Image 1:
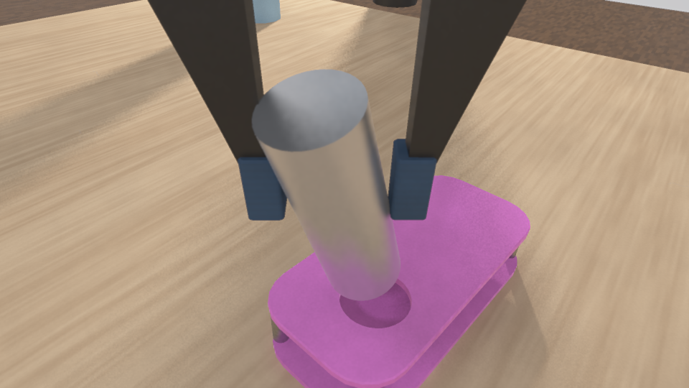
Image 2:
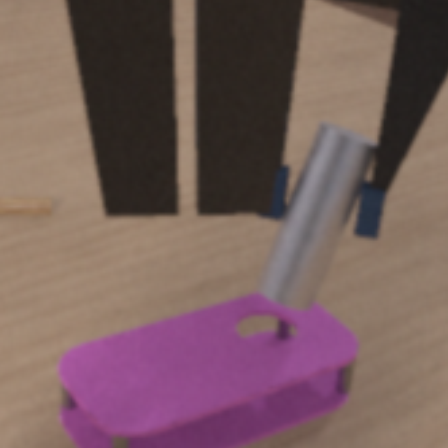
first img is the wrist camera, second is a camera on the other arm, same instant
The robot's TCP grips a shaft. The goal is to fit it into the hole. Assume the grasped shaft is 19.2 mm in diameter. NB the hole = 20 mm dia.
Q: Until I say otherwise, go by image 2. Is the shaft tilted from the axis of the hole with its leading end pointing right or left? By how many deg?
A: 14 degrees left

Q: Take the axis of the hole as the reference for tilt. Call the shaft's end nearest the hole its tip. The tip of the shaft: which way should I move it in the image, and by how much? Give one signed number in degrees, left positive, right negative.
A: -14°

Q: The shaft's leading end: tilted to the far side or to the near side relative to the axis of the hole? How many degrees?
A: 15 degrees to the near side

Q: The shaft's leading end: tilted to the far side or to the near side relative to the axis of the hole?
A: Near side
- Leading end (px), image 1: (363, 265)
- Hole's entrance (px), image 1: (375, 297)
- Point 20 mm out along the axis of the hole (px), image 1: (380, 244)
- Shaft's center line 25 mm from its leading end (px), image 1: (344, 210)
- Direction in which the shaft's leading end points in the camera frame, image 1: [0.20, 0.60, 0.78]
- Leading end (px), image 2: (283, 295)
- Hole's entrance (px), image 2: (267, 327)
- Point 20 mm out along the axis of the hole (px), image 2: (273, 274)
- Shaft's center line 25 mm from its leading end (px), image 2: (313, 222)
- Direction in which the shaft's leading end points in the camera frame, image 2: [-0.33, 0.88, 0.35]
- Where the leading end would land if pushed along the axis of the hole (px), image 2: (279, 329)
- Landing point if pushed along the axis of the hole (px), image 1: (361, 298)

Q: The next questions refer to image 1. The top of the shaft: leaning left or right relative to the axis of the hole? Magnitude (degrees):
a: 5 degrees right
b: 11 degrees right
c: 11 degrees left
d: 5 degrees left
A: c

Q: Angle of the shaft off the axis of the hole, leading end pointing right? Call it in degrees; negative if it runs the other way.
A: 11
